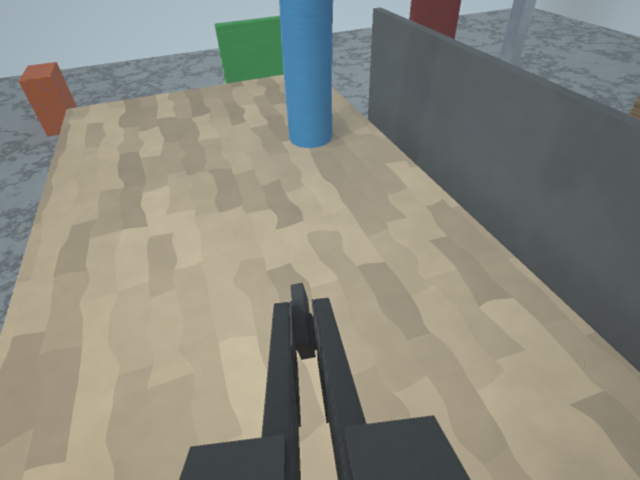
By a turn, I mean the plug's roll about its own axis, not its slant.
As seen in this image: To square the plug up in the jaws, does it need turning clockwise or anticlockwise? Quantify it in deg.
8 deg clockwise

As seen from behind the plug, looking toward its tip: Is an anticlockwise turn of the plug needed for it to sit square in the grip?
No
